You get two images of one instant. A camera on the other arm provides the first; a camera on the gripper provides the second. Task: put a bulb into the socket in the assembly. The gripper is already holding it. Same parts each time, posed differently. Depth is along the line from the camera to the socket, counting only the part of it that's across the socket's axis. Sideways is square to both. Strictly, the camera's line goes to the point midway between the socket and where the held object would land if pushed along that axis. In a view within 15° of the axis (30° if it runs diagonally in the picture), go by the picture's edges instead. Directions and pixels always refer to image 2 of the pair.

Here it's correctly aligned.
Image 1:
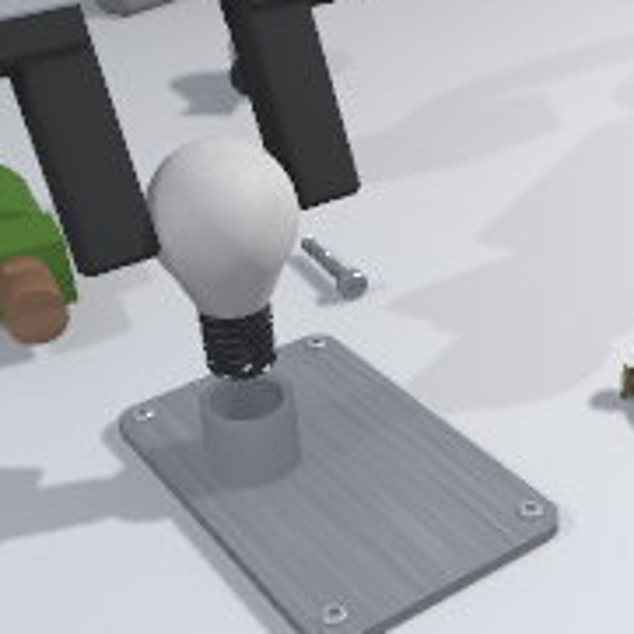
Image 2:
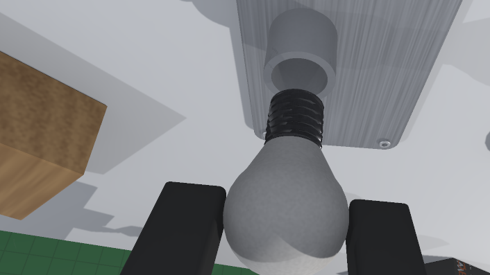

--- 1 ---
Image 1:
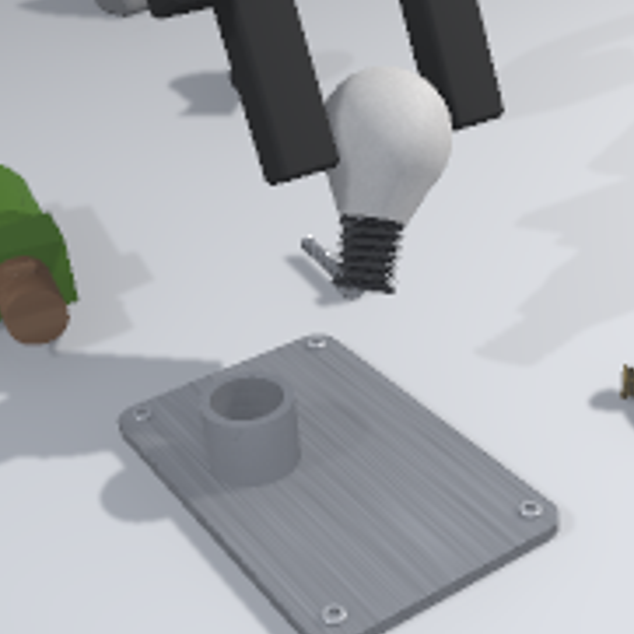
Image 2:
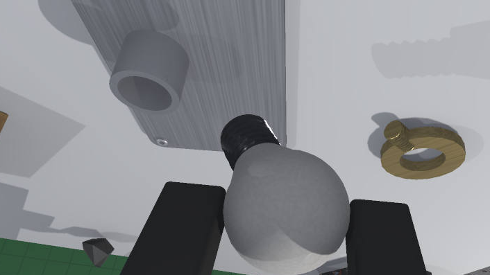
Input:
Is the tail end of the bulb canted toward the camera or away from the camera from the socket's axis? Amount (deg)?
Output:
Toward, 29°

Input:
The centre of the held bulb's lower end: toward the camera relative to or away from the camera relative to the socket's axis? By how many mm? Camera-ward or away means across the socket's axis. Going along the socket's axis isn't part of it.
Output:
Toward, 11.9 mm

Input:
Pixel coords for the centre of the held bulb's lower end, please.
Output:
(244, 135)
